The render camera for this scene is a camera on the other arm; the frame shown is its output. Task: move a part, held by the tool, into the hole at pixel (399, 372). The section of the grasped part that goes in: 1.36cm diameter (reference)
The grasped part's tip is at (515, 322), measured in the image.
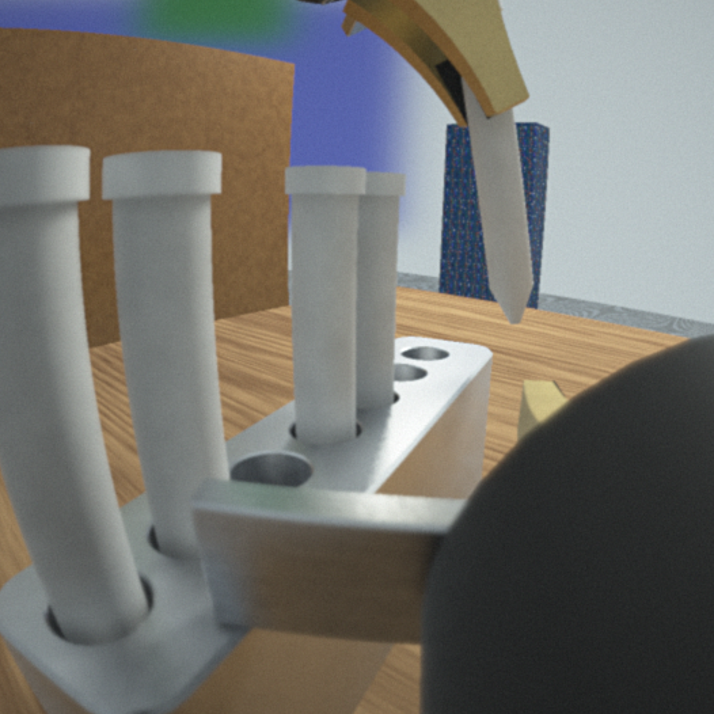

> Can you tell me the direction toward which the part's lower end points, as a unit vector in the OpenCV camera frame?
[0.14, 0.92, 0.37]
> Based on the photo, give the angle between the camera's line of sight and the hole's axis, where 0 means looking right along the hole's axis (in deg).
71
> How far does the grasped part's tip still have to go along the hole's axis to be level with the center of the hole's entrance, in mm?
13.6 mm
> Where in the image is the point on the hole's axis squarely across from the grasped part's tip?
(400, 327)
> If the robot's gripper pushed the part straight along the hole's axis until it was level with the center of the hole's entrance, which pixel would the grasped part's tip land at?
(511, 363)
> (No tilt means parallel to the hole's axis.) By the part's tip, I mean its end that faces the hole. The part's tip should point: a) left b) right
a
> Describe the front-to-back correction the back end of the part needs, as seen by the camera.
Leaning away from the camera
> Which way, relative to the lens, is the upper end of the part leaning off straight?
Toward the lens
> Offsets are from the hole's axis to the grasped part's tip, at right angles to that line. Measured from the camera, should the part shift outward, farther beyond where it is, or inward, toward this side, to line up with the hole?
Inward
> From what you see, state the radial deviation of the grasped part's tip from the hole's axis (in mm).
37.7
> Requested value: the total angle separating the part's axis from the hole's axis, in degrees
12
